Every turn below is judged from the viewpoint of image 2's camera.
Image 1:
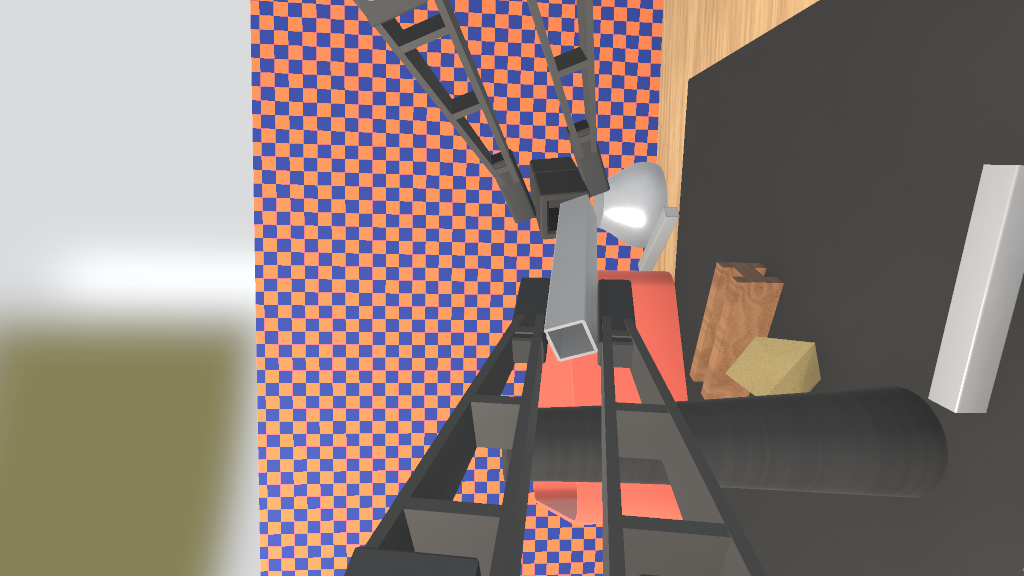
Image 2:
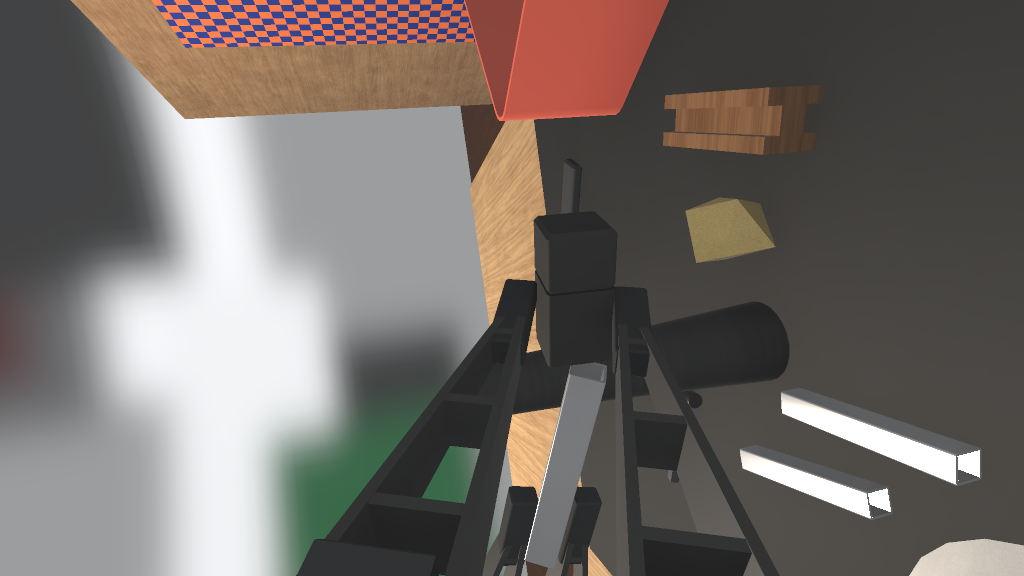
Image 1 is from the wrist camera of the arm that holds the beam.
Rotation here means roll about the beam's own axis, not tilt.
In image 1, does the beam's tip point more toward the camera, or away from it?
Away
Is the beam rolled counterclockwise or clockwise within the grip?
Clockwise
